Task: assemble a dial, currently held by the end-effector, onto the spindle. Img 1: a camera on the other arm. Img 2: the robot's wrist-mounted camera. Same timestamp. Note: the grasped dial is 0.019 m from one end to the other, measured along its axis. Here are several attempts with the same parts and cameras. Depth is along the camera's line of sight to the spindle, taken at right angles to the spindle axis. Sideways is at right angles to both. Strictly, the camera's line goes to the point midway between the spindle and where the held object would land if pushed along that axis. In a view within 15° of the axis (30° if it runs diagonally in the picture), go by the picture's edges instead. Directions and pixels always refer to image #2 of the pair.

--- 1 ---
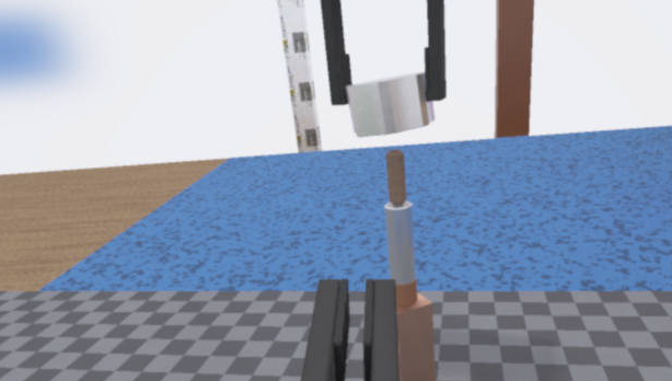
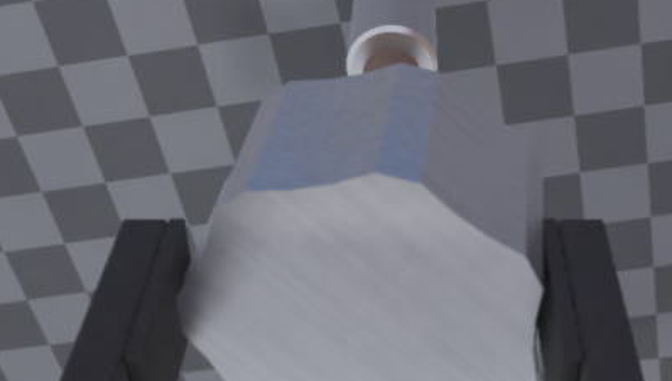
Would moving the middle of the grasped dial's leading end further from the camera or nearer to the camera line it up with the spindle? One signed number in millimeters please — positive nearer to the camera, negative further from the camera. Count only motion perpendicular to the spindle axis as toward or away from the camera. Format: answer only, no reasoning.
-1.3
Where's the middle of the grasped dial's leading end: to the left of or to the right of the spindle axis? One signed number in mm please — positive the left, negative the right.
0.1
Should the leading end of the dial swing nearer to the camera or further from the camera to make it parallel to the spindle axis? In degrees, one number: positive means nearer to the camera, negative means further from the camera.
-1
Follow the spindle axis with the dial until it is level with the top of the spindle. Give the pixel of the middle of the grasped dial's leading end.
(387, 156)

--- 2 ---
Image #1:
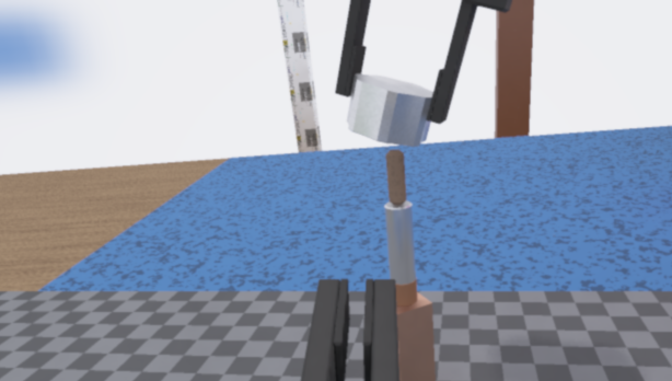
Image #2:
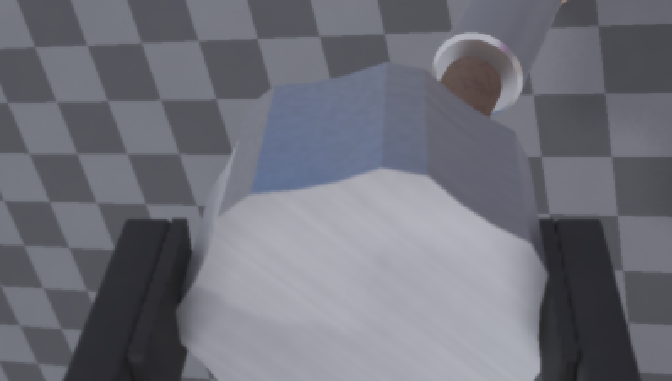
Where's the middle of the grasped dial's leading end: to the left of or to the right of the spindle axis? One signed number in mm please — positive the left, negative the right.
3.2
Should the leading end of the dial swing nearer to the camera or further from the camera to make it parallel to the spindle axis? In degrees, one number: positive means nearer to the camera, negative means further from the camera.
8
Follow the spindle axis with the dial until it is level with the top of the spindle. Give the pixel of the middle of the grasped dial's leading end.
(394, 167)

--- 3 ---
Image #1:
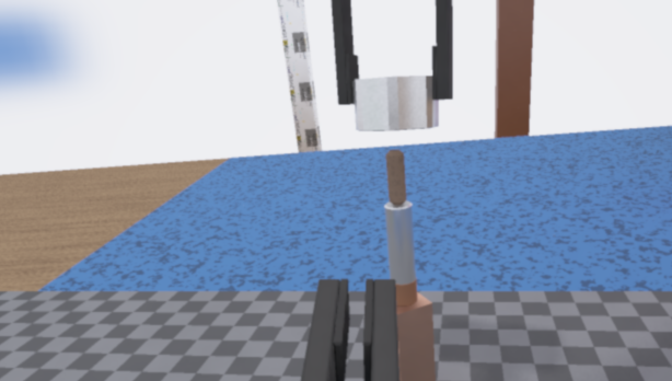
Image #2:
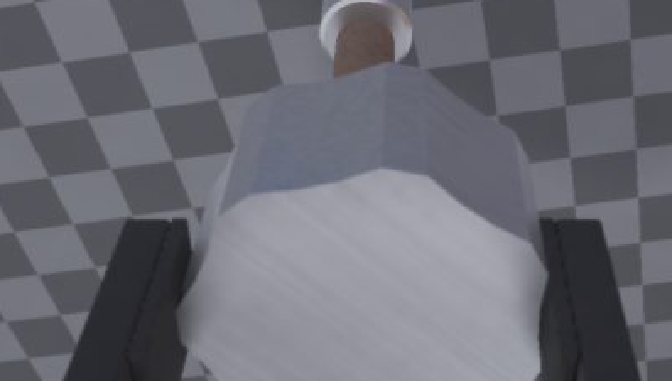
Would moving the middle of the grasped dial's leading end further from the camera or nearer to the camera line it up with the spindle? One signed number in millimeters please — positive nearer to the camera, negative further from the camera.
0.3
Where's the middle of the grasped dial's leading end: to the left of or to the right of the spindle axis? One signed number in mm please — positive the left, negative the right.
-1.7
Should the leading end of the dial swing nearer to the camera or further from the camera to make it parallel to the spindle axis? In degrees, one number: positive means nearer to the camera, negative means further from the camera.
6
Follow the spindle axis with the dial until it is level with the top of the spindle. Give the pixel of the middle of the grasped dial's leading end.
(374, 152)

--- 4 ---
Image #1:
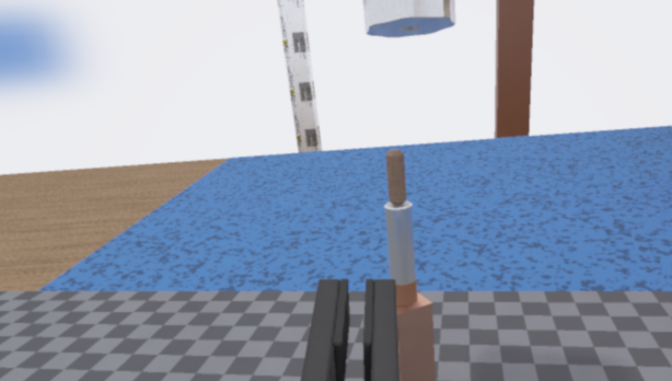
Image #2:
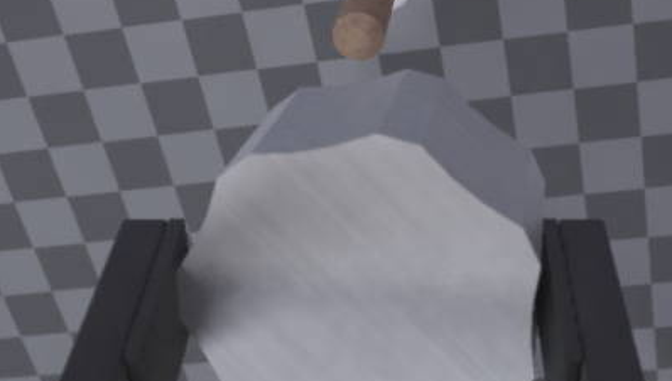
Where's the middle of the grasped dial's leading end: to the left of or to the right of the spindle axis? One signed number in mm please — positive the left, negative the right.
-8.9
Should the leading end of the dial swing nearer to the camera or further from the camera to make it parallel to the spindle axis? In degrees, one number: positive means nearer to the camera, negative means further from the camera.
8
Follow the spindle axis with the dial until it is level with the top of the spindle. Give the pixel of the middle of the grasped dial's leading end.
(421, 44)

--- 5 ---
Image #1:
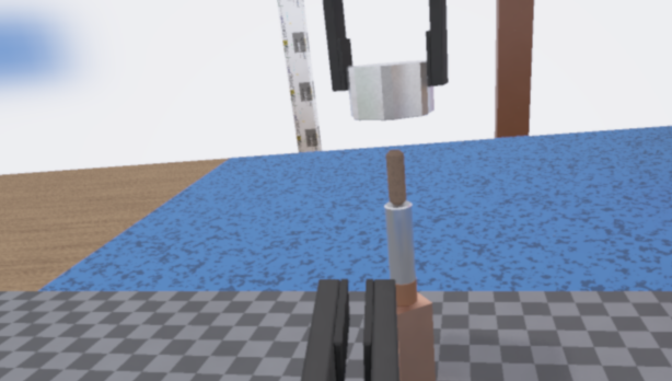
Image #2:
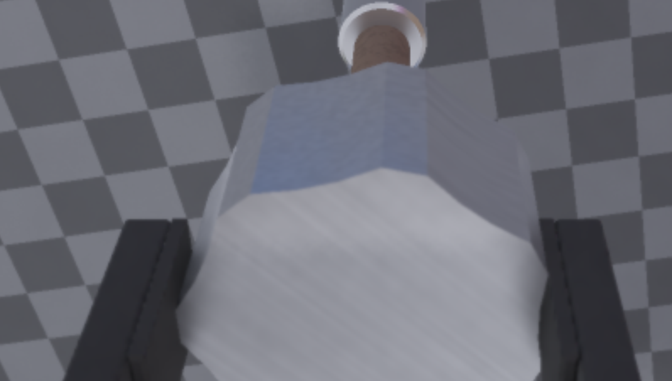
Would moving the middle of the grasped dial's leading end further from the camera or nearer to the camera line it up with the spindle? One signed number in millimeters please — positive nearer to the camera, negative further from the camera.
0.0
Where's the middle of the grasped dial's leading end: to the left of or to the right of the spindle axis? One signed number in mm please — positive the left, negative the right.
0.0
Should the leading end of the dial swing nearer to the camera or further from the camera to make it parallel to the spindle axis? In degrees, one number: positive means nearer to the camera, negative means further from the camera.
0
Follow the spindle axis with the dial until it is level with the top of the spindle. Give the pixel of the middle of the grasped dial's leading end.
(377, 133)
